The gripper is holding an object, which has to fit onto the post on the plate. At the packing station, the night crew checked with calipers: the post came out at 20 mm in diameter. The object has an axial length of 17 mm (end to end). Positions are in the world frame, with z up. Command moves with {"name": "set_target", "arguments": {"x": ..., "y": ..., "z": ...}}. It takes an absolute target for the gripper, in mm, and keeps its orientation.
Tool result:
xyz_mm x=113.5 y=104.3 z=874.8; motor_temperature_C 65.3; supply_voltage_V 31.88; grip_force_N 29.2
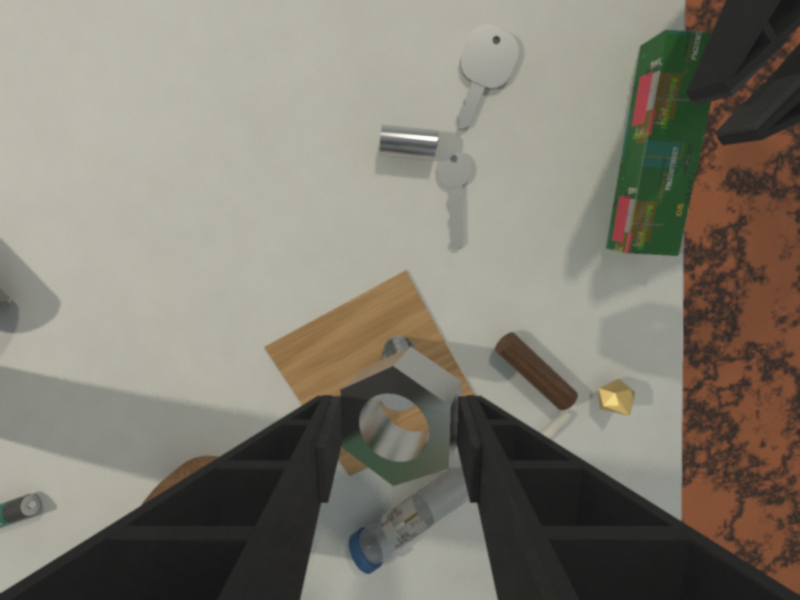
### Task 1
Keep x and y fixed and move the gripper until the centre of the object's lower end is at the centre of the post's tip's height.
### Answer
{"name": "set_target", "arguments": {"x": 113.5, "y": 104.3, "z": 815.3}}
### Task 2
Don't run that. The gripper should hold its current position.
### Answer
{"name": "set_target", "arguments": {"x": 113.5, "y": 104.3, "z": 874.8}}
